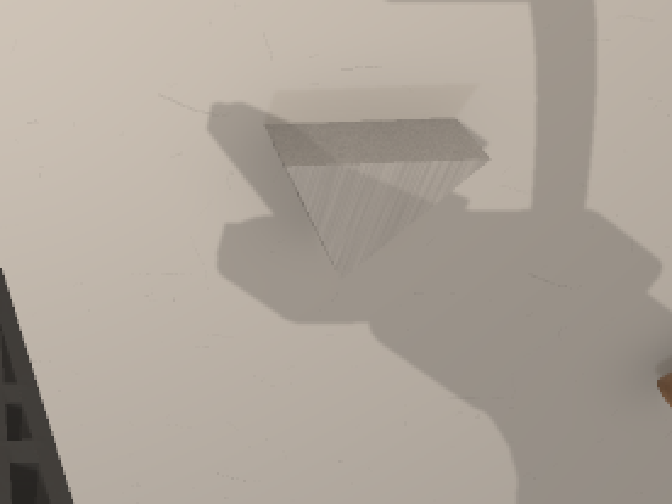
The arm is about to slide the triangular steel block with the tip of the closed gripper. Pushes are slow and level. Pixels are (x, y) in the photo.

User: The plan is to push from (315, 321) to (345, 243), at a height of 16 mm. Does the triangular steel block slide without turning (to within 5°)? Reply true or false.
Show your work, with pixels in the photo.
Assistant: In the photo, it goes mostly up.
The center of mass is at (357, 183). Projected to the push's height, it's at (363, 193).
The push's line passes through the center of mass.
Pushing up, through the center of mass, slides it with almost no turn.
Answer: true
